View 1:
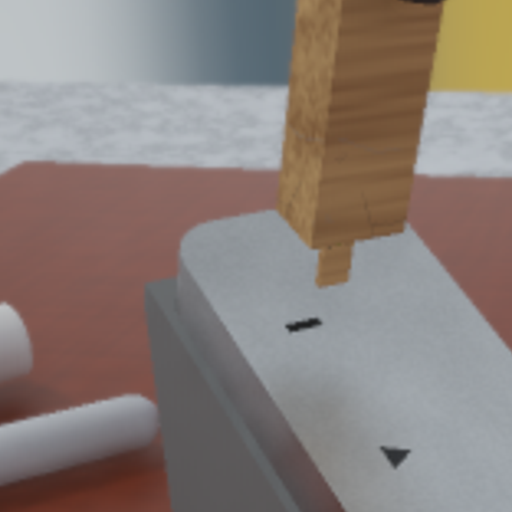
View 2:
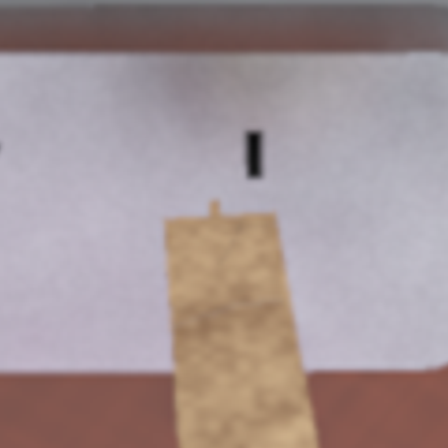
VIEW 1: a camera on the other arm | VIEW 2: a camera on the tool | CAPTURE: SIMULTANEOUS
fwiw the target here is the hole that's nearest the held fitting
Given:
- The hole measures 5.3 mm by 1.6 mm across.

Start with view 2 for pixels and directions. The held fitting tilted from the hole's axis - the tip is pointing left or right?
left
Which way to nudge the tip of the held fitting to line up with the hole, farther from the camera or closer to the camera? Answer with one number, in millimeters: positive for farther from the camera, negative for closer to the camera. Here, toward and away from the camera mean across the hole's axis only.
-1.2
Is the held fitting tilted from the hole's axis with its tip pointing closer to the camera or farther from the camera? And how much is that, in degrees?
closer, 1°
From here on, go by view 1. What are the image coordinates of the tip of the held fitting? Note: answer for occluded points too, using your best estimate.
x=331, y=283
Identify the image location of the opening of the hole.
x=304, y=324
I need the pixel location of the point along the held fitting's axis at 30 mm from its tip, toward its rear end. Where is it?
x=358, y=87
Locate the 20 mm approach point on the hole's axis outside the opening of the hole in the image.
x=321, y=216
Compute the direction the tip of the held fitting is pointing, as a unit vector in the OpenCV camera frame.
[-0.19, 0.74, 0.64]
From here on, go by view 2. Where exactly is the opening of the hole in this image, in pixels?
x=254, y=155
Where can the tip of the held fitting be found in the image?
x=214, y=220
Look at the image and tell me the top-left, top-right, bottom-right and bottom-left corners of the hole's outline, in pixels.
x=246, y=132, x=261, y=131, x=262, y=178, x=246, y=178
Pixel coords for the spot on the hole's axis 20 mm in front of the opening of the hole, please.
x=253, y=263
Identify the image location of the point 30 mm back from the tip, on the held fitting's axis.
x=239, y=421
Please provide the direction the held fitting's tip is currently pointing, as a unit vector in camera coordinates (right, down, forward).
[-0.10, -0.68, 0.73]
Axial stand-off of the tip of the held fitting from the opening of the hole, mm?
10.8 mm
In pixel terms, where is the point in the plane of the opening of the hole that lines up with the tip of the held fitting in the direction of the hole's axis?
x=217, y=164
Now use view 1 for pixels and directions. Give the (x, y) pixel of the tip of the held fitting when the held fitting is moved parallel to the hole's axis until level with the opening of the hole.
x=322, y=340
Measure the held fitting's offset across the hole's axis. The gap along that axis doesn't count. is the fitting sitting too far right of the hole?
yes
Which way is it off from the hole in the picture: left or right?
Right
